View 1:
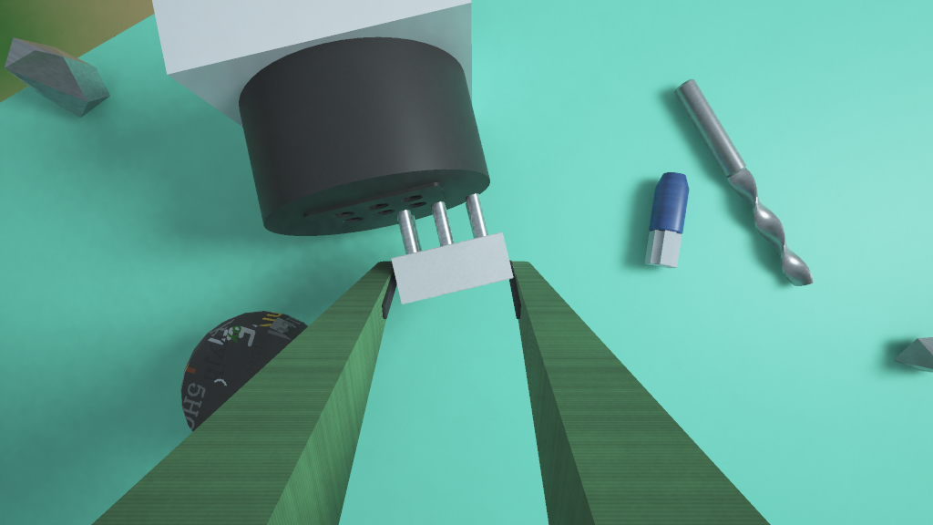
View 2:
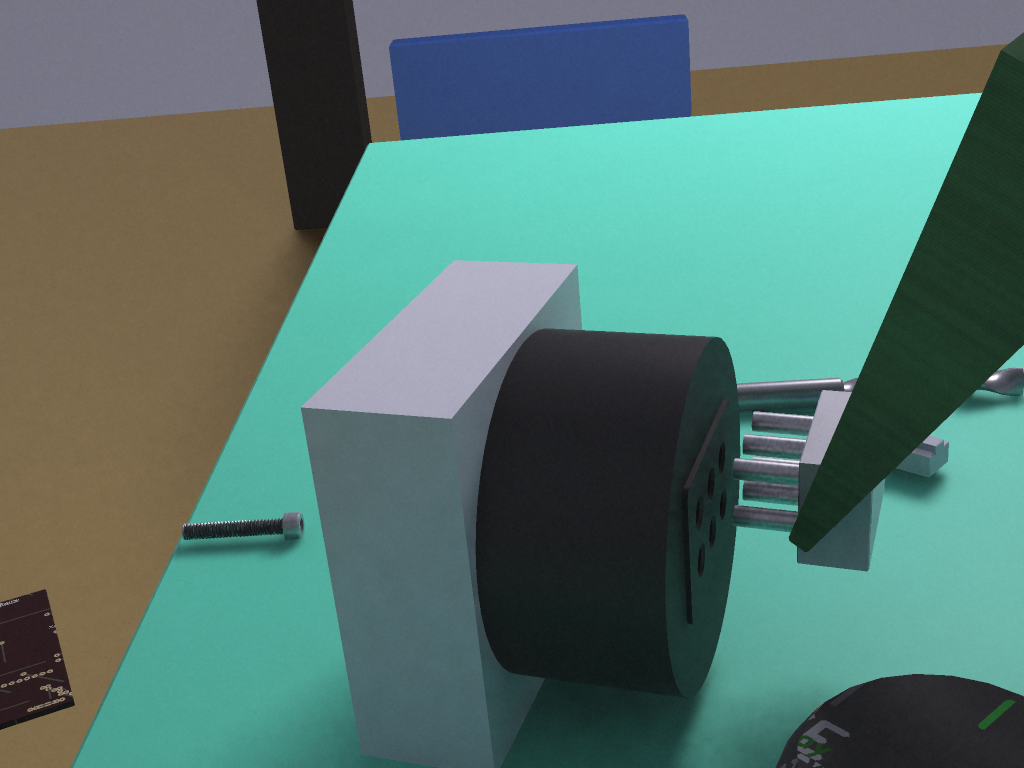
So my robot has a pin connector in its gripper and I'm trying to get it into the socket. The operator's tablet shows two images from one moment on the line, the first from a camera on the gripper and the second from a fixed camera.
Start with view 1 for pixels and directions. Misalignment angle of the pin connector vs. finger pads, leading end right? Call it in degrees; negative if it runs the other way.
-13
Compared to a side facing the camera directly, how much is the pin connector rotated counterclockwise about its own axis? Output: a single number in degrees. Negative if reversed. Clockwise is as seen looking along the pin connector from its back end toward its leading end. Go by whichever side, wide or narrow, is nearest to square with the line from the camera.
1
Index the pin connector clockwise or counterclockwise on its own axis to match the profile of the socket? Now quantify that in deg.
counterclockwise, 1 degree
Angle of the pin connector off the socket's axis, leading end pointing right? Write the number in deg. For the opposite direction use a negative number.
0
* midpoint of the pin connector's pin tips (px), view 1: (438, 206)
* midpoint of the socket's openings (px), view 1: (381, 209)
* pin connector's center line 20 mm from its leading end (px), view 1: (451, 261)
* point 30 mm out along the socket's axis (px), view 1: (400, 292)
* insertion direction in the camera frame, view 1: [-0.23, -0.97, 0.06]
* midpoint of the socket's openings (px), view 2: (712, 507)
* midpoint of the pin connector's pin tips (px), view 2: (744, 467)
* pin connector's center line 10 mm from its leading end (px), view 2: (787, 471)
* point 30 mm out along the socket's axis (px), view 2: (852, 520)
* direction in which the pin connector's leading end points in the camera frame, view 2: [-0.94, -0.08, 0.33]
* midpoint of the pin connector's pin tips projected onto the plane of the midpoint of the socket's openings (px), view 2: (729, 465)
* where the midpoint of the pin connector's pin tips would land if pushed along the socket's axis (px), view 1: (436, 197)
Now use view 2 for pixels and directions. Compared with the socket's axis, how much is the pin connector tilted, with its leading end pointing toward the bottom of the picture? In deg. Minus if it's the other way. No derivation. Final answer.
-1
